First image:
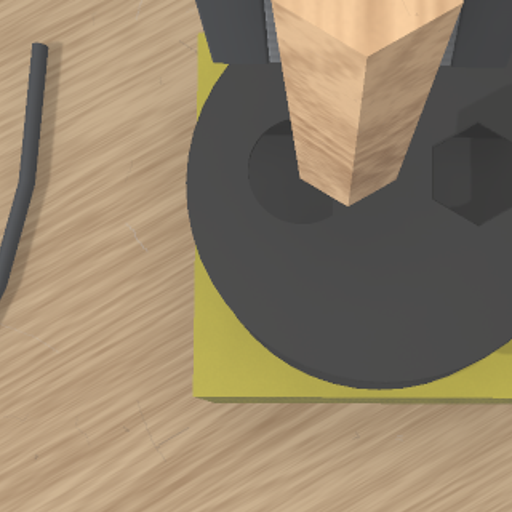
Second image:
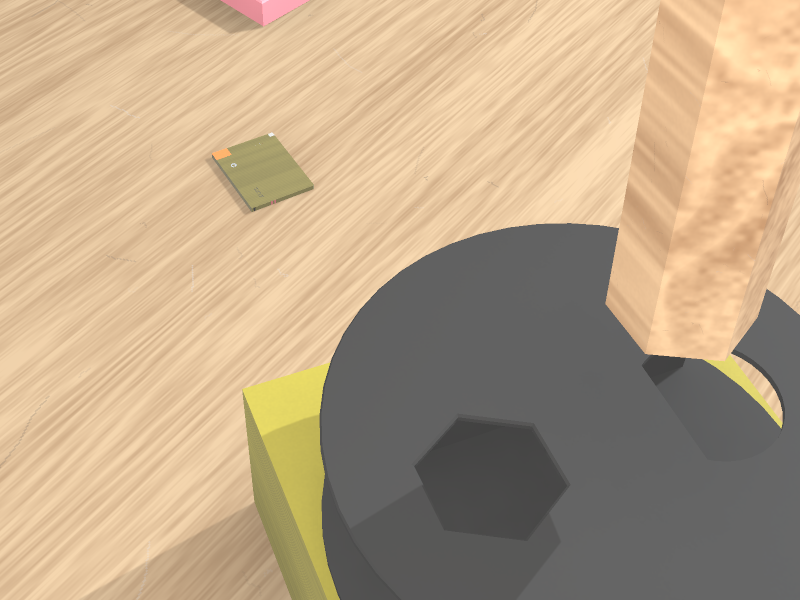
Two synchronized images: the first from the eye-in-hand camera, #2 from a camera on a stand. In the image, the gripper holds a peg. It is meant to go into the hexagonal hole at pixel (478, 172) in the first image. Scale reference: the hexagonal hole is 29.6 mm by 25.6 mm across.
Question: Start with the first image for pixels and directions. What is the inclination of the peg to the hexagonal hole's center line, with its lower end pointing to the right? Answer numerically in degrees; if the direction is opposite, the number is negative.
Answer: -2
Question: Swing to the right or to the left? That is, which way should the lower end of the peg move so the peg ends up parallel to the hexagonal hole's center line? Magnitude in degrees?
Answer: 2° right
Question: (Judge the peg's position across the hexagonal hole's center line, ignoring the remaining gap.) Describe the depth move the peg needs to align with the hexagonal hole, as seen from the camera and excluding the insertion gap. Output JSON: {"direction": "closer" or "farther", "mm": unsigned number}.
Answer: {"direction": "farther", "mm": 14.7}
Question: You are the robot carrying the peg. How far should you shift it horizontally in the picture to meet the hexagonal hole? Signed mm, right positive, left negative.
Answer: +34.7 mm
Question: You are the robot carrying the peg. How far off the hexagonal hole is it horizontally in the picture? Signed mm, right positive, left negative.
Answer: -34.7 mm
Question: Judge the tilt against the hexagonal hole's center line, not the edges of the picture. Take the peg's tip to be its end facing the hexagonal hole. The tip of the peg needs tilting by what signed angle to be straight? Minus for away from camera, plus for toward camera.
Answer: +5°
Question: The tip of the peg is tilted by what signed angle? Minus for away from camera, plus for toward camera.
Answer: -5°
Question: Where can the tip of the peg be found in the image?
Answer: [348, 150]
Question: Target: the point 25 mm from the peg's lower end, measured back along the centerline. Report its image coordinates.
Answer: [350, 125]
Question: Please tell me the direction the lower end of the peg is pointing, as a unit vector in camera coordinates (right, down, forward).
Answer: [-0.03, -0.03, 1.00]
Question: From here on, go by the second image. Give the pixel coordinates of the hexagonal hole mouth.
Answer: [490, 474]
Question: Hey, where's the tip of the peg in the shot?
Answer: [681, 310]
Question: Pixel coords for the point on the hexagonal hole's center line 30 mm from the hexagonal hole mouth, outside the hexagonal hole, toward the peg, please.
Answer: [508, 379]
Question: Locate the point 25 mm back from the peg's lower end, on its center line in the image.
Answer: [707, 204]
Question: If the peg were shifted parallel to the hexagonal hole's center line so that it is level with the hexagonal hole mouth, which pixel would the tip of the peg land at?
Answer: [648, 403]
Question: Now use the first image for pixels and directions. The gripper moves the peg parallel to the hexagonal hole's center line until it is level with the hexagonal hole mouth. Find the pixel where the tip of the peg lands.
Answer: [346, 183]
